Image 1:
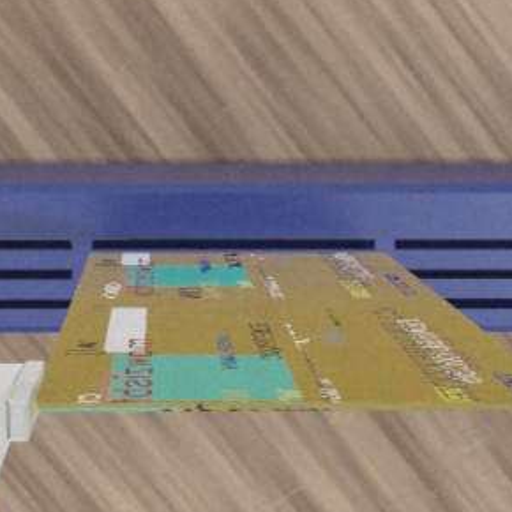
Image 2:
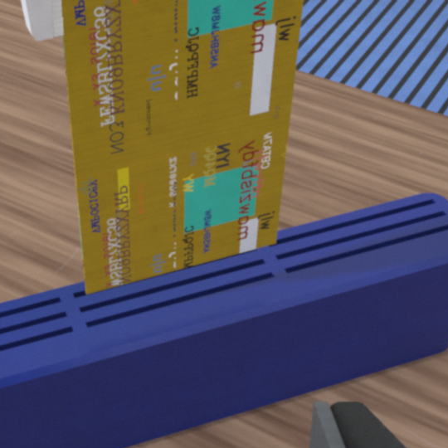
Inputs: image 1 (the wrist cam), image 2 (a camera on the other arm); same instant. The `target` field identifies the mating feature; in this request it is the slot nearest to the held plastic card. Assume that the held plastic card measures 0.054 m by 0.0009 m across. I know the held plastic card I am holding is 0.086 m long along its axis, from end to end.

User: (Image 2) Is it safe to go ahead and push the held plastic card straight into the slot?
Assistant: Yes. It's lined up and straight, so guide it straight in.
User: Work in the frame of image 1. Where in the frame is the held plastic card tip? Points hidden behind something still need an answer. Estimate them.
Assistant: (237,255)
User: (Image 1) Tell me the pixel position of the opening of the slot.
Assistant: (233,244)
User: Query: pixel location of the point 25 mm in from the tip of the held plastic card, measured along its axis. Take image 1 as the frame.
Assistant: (249,283)
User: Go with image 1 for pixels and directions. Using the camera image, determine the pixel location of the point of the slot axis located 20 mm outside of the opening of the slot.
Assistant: (240,263)
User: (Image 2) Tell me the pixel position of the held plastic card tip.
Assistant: (182,267)
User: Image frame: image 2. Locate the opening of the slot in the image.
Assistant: (181,299)
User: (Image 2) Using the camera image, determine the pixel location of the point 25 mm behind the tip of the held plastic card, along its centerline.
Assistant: (183,194)
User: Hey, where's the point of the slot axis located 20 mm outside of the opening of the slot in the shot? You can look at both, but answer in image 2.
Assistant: (183,245)
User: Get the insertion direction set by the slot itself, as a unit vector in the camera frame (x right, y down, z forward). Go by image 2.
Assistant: [0.02, 0.68, 0.73]
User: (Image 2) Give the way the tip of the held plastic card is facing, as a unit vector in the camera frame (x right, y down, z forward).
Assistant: [0.03, 0.68, 0.73]
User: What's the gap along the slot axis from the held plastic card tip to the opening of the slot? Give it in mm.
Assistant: 12.0 mm
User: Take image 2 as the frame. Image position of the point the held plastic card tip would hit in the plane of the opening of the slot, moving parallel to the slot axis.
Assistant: (181,299)
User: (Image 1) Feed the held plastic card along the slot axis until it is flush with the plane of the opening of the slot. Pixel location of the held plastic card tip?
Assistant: (233,244)
